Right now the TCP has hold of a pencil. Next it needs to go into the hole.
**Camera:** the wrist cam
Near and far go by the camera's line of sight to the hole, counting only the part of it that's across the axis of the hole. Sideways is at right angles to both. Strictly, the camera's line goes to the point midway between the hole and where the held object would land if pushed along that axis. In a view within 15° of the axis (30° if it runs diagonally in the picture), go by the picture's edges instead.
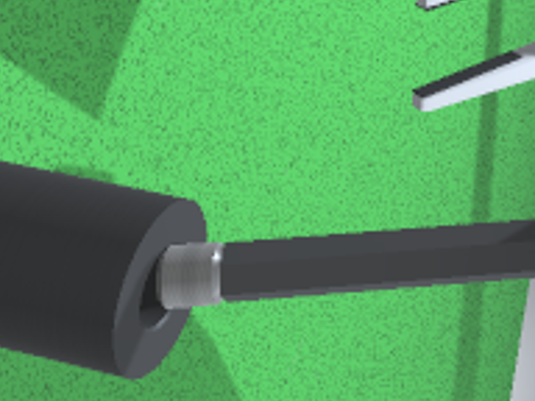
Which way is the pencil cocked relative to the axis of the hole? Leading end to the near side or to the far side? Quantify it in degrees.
9.2° to the near side
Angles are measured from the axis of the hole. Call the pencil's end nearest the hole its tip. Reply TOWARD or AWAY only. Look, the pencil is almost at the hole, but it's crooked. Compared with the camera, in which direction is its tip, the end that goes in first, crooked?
TOWARD
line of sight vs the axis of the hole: 64.8°
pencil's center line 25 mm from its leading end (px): (331, 264)
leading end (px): (162, 277)
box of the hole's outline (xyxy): [141, 245, 184, 328]
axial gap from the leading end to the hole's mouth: 1.2 mm
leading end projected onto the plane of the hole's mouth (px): (155, 275)
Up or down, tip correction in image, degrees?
Up 15.7°
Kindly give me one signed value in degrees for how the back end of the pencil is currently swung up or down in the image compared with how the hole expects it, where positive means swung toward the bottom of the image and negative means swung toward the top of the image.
-15.7°
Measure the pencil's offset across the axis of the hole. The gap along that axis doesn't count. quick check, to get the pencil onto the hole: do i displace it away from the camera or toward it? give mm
away from the camera, 4.0 mm
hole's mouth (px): (163, 286)
